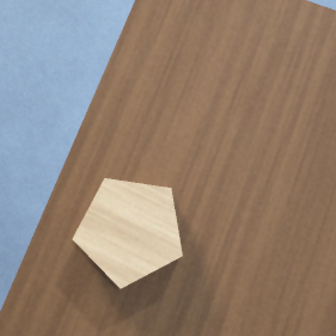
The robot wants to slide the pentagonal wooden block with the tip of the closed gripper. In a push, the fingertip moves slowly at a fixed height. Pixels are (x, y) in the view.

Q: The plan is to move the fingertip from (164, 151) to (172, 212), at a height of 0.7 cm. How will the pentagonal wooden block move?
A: It slides, and turns clockwise by about 25° (seen from above).
